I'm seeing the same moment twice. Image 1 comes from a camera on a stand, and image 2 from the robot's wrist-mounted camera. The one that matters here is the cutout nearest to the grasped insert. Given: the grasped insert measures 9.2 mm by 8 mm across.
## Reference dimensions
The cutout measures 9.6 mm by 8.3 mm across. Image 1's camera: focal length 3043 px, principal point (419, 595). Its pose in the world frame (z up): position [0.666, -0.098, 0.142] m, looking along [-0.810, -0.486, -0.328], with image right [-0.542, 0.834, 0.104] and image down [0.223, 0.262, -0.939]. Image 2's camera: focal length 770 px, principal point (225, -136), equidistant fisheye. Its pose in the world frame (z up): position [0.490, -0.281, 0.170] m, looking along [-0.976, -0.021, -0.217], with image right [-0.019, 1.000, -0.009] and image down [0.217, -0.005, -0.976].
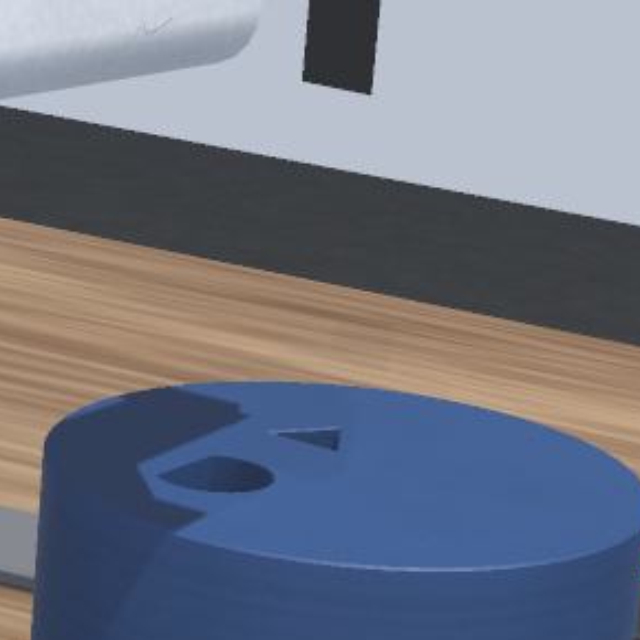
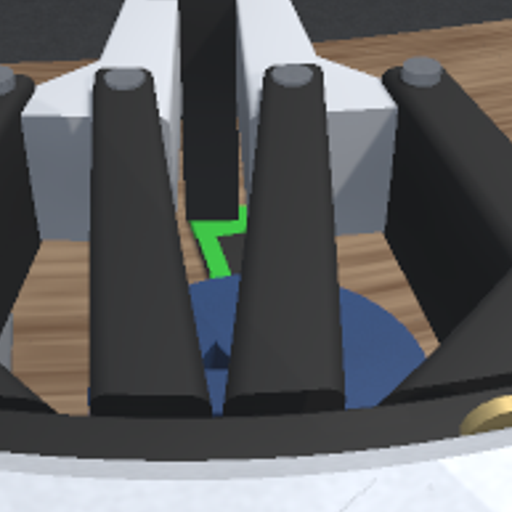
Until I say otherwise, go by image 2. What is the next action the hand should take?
It's lined up and straight, so push it straight in.
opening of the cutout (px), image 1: (315, 436)
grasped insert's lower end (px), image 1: (348, 86)
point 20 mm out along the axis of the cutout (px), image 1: (331, 270)
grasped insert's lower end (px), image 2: (211, 212)
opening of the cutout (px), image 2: (215, 359)
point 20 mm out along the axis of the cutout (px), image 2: (213, 295)
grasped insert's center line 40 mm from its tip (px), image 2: (207, 9)
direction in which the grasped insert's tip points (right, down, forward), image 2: [0.01, 0.98, 0.22]
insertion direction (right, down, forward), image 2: [0.01, 0.98, 0.22]
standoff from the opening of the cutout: 41 mm
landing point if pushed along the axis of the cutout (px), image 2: (215, 359)
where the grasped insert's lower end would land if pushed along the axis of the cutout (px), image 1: (314, 436)
